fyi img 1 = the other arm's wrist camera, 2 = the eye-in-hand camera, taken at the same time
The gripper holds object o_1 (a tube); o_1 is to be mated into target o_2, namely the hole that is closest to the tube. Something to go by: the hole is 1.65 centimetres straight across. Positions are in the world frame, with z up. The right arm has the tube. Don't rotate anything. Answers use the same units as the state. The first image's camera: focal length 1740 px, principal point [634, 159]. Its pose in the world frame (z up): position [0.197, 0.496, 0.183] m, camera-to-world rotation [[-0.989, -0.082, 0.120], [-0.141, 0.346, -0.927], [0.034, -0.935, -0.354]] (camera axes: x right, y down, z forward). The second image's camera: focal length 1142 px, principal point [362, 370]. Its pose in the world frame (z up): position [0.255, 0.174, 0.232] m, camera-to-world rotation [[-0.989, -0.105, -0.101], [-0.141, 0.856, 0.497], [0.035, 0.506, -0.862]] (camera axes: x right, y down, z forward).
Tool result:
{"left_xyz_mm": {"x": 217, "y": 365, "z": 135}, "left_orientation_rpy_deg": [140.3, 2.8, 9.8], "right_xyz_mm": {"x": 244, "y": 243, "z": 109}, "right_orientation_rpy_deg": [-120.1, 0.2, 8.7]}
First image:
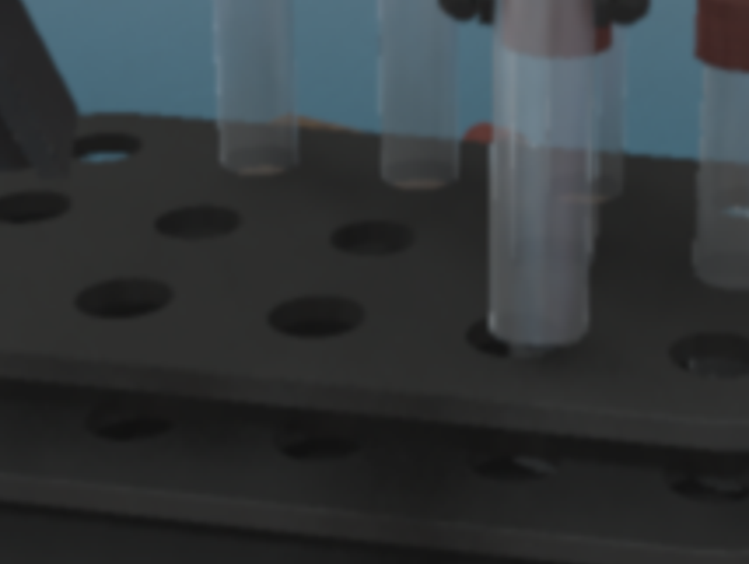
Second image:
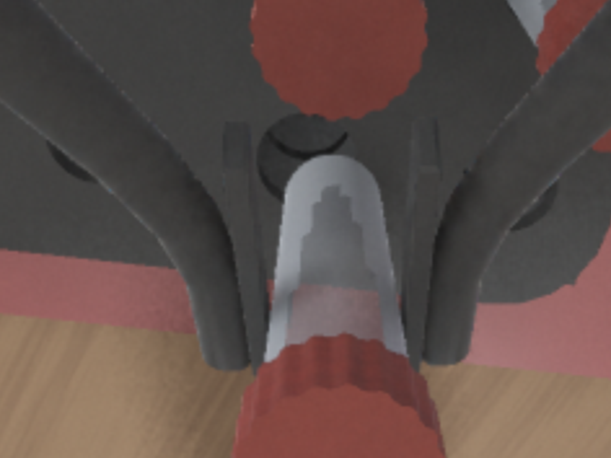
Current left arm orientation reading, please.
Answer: [140.3, 2.8, 9.8]
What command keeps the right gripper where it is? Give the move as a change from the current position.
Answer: {"x": 0, "y": 0, "z": 0}
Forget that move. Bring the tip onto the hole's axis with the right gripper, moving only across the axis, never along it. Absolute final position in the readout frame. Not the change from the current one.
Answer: {"x": 249, "y": 238, "z": 109}
